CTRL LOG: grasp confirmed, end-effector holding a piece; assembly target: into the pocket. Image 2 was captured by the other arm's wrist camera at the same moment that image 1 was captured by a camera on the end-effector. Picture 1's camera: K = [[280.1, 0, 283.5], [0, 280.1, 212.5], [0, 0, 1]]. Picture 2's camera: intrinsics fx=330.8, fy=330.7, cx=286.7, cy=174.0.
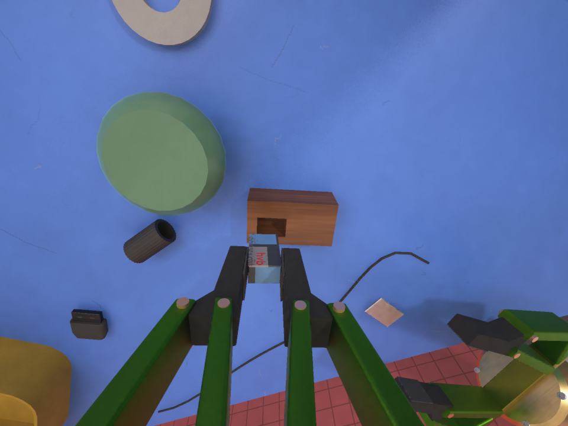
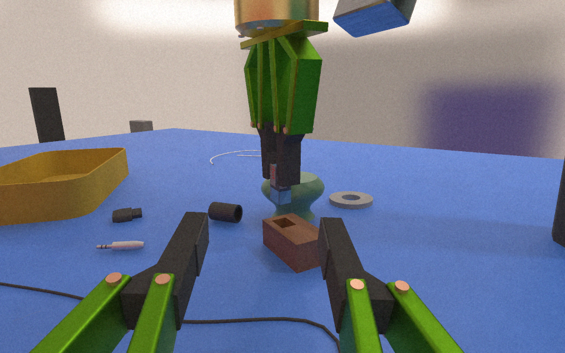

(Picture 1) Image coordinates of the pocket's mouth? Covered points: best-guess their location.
(271, 227)
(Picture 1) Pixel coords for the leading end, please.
(263, 241)
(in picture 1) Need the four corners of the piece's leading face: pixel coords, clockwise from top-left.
(250, 234), (276, 234), (275, 248), (250, 248)
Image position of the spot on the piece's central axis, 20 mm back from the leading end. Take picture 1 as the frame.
(264, 261)
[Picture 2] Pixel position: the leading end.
(280, 201)
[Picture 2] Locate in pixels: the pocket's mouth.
(283, 222)
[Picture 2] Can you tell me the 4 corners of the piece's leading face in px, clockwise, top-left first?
(271, 199), (281, 197), (290, 203), (279, 205)
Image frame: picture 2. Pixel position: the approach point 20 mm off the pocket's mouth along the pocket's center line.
(283, 200)
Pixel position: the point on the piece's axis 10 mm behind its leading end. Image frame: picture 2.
(280, 190)
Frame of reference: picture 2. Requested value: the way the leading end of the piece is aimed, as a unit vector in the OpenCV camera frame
[-0.01, 0.96, 0.29]
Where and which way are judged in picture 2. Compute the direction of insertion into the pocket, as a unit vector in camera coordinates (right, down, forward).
[0.02, 0.97, 0.24]
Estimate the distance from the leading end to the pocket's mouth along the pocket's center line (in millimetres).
17.8
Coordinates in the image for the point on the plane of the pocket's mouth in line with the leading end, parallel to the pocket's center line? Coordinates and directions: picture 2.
(280, 220)
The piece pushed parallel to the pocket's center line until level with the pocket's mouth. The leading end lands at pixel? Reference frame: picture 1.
(264, 227)
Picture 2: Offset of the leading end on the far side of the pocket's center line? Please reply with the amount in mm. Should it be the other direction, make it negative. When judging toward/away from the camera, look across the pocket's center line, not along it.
4.2
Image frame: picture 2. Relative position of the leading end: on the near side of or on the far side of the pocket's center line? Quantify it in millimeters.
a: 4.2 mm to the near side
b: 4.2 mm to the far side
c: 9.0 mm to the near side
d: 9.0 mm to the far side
b
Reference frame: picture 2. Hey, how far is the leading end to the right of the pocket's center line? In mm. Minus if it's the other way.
-2.5
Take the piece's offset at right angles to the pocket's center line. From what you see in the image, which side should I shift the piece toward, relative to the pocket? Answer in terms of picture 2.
The right
